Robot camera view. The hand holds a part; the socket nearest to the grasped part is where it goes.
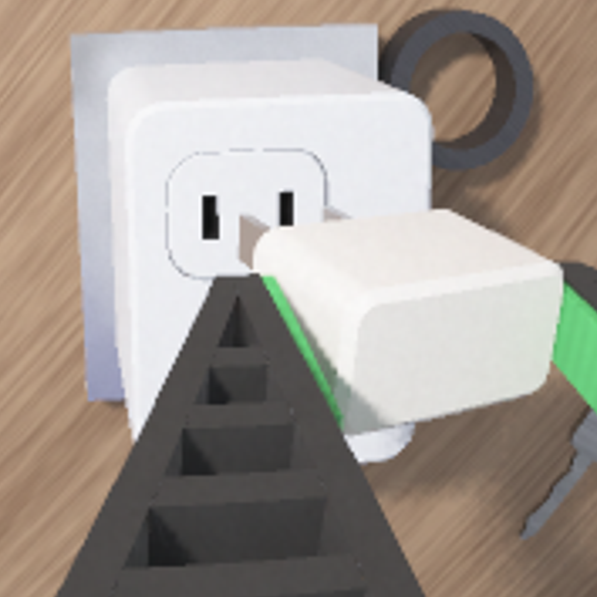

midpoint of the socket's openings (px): [248, 215]
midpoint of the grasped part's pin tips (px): [284, 231]
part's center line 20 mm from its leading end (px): [359, 282]
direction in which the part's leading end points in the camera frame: [-0.27, -0.27, 0.93]
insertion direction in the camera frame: [-0.02, -0.24, 0.97]
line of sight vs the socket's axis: 19°
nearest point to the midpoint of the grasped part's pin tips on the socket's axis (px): [284, 263]
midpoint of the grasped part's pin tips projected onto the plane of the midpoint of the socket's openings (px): [248, 187]
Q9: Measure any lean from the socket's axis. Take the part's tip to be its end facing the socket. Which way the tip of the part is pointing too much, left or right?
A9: It points too much to the left.
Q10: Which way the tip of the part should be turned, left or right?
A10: It should be turned to the right.
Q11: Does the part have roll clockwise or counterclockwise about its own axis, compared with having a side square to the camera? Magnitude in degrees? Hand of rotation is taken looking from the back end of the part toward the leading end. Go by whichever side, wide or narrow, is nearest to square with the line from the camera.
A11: 35° counterclockwise
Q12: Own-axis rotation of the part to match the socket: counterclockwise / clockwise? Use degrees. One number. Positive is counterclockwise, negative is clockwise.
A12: 2
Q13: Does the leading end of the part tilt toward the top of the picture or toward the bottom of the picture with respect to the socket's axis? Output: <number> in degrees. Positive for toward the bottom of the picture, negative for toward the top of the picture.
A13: -2
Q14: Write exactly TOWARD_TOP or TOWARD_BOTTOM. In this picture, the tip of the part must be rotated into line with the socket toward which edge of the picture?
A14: TOWARD_BOTTOM
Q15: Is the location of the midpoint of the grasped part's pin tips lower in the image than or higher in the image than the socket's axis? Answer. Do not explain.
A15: higher
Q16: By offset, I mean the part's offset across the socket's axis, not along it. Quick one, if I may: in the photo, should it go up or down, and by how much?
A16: Down, 5 mm
